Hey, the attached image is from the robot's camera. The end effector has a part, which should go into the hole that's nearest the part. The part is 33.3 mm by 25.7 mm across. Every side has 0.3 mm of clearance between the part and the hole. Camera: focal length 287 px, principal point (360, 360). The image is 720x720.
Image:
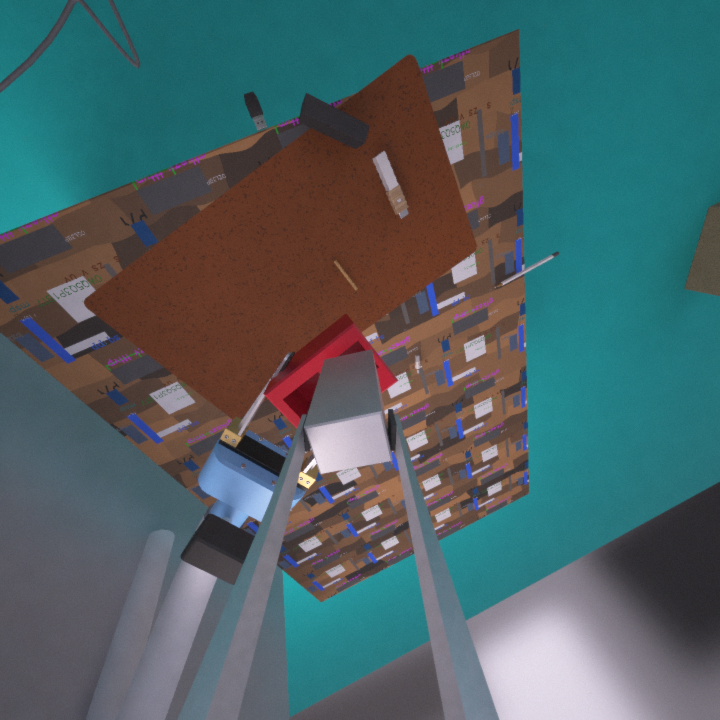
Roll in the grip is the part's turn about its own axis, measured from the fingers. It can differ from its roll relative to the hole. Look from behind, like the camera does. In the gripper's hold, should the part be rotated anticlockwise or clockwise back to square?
It should be rotated clockwise by 12 degrees.
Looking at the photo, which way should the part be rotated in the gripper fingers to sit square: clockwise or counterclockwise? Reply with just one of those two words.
clockwise
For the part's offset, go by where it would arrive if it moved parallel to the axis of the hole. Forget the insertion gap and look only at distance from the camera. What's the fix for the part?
Move it away from the camera.
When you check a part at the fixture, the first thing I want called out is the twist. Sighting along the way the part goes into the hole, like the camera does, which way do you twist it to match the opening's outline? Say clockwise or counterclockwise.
counterclockwise
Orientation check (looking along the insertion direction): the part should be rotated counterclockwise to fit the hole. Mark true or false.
True
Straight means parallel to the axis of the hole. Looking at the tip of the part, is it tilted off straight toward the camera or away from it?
Toward
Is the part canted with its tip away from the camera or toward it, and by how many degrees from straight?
Tip toward the camera, 3°
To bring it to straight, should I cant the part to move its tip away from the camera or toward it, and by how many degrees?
Tip away from the camera, 3°
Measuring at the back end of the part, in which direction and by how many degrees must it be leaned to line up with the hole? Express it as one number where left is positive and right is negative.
-8°
